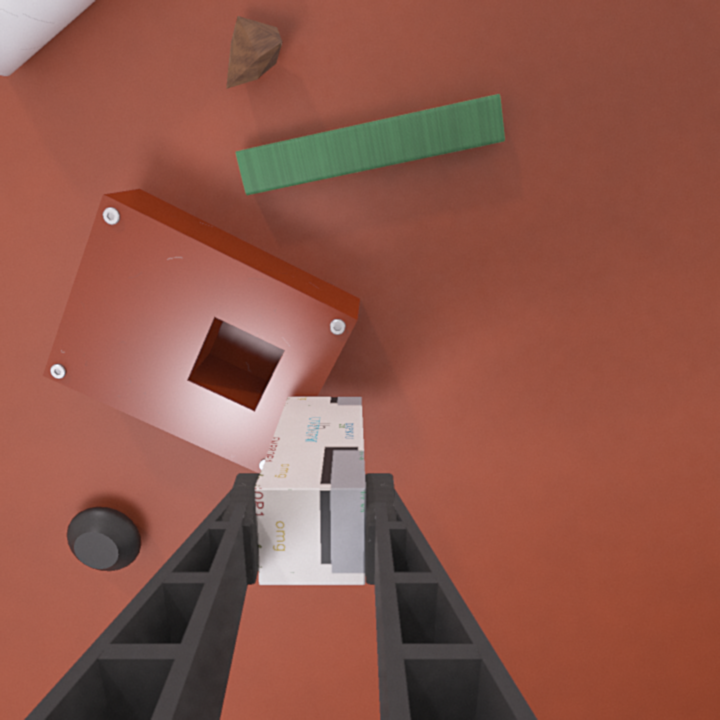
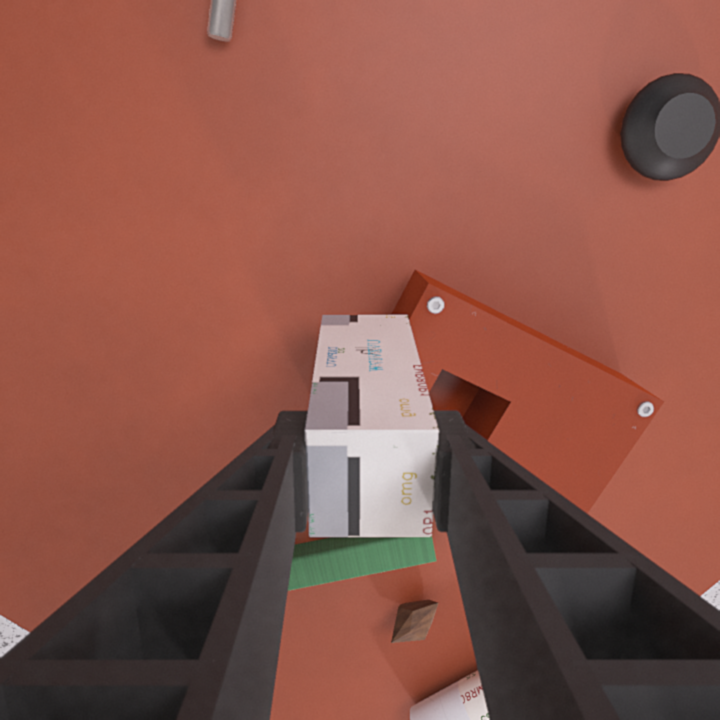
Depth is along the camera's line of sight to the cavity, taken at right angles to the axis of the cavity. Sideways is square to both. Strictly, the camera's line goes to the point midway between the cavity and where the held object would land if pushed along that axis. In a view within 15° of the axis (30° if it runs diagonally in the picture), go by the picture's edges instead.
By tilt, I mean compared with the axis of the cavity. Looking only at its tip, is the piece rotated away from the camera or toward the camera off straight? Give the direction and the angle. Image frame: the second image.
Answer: Toward the camera, 5°

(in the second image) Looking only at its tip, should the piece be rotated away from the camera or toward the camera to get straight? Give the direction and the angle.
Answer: Away from the camera, 5°

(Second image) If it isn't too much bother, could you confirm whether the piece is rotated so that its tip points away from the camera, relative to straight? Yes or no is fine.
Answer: No

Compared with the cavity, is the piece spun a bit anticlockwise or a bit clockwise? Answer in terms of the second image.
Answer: anticlockwise

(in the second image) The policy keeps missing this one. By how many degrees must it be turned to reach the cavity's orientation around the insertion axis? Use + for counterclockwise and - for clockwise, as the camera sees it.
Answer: -27°

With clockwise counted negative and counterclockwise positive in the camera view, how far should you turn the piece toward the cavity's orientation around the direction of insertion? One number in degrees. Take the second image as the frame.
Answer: -27°

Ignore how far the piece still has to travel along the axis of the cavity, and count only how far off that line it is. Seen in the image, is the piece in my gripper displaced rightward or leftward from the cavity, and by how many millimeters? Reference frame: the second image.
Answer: Leftward, 21.8 mm

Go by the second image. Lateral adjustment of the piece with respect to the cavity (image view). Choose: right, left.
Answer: Right

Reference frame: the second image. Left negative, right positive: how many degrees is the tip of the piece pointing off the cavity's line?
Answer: 5°

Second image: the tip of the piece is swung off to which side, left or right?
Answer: right

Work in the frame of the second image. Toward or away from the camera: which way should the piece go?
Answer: Away from the camera
